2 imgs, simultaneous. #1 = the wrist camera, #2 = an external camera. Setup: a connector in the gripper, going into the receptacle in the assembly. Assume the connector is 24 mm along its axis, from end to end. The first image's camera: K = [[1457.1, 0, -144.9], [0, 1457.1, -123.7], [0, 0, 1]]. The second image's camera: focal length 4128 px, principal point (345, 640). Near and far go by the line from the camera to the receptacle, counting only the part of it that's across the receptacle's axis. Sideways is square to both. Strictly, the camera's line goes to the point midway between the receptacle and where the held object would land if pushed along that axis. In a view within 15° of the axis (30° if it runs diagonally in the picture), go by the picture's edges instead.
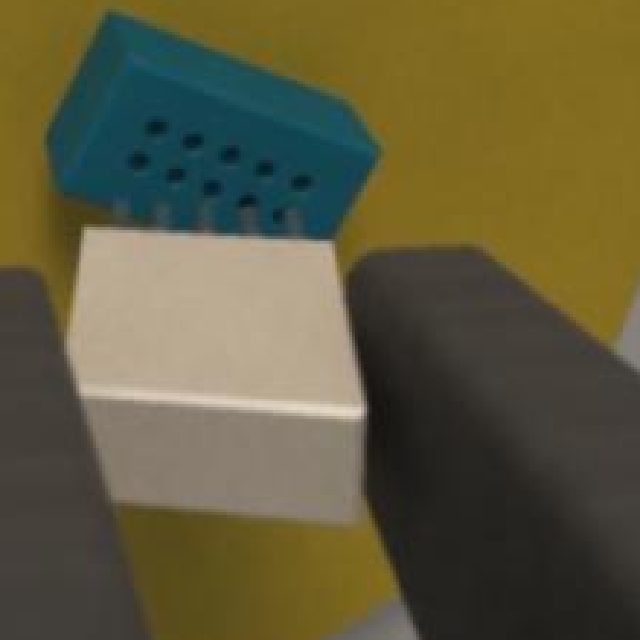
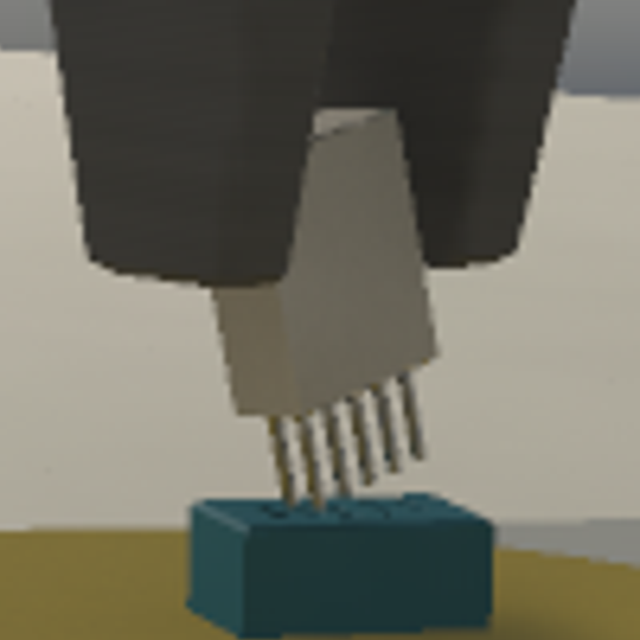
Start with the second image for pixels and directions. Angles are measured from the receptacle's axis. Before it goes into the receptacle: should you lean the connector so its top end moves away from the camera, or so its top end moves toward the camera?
away

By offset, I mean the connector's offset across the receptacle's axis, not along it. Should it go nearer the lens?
No

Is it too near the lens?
Yes

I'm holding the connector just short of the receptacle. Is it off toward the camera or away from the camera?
It's off toward the camera.

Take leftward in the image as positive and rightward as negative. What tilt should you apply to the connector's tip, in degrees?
12°

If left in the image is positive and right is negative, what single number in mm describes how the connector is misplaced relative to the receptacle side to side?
-1 mm

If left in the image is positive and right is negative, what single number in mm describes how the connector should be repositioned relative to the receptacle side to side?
+1 mm

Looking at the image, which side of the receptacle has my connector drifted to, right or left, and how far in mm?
Right, 1 mm
